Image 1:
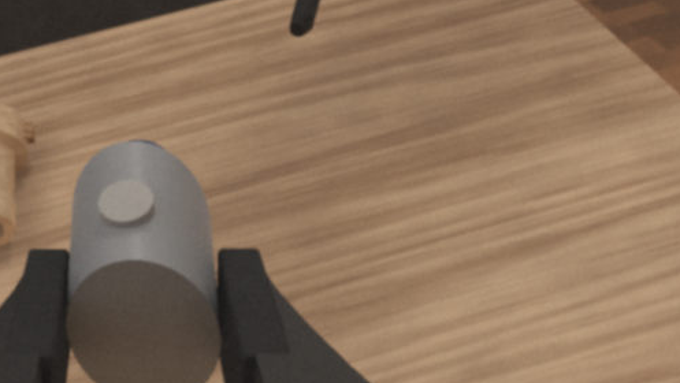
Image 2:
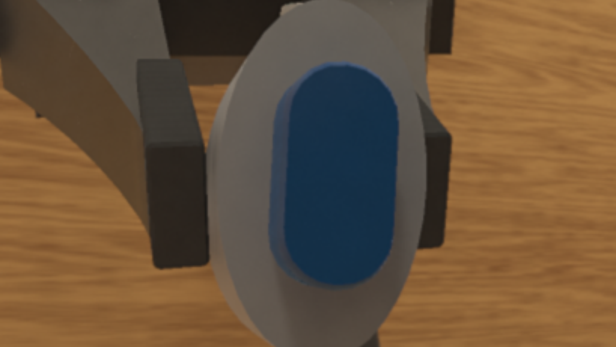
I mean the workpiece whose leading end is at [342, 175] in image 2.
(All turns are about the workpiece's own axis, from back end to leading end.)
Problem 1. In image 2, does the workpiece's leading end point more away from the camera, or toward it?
toward
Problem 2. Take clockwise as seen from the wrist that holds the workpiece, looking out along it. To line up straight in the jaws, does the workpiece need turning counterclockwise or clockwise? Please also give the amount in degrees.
clockwise, 7.1 degrees
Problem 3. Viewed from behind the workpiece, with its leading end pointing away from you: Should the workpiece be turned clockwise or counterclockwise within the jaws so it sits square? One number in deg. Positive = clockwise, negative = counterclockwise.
7.1
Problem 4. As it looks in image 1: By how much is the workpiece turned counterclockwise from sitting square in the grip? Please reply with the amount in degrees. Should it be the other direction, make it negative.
7.1
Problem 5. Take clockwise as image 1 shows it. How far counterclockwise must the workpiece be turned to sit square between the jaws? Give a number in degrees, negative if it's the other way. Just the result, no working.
-7.1
